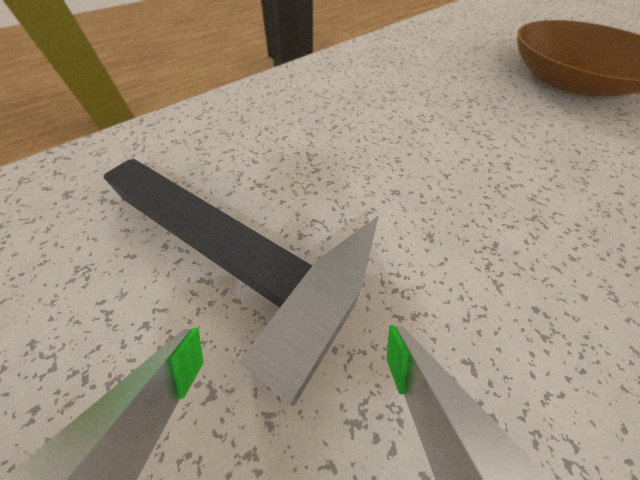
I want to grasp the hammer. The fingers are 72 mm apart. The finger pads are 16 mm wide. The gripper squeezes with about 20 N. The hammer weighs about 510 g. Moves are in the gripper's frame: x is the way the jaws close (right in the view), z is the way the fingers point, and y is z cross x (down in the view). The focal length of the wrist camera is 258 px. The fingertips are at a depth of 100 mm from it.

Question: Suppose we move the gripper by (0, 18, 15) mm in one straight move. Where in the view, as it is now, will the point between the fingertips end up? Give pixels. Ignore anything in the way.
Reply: (298, 354)

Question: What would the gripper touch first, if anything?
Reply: Nothing

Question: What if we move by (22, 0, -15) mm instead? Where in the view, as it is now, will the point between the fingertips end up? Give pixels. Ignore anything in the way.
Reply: (356, 372)

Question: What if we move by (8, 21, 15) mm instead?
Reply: (316, 359)

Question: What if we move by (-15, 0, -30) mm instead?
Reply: (235, 416)

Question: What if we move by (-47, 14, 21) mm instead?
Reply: (201, 339)

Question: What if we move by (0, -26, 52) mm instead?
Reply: (300, 242)

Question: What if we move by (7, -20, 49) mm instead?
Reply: (313, 253)
